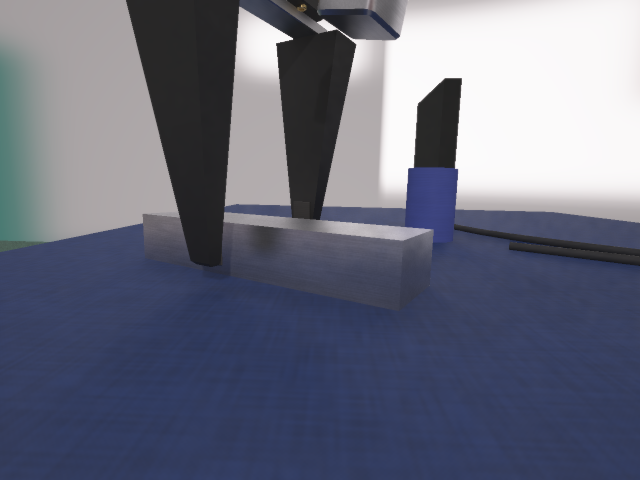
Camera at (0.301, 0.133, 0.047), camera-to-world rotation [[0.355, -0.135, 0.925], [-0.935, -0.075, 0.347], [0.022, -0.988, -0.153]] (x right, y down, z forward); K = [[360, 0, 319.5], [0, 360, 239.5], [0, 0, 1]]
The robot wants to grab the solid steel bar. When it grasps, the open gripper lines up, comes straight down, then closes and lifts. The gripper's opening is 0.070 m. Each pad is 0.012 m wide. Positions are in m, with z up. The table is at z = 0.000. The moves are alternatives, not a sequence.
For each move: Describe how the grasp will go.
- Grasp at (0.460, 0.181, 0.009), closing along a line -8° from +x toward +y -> It swings in the fingers, since they grip too far from its center of mass.
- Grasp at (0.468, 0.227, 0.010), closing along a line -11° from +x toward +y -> It's held firmly, and lifts cleanly.
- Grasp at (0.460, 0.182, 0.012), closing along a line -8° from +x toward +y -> It swings in the fingers, since they grip too far from its center of mass.
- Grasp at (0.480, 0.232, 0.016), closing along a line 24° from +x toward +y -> A finger hits the solid steel bar on the way in.
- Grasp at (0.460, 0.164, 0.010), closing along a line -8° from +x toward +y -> It swings in the fingers, since they grip too far from its center of mass.
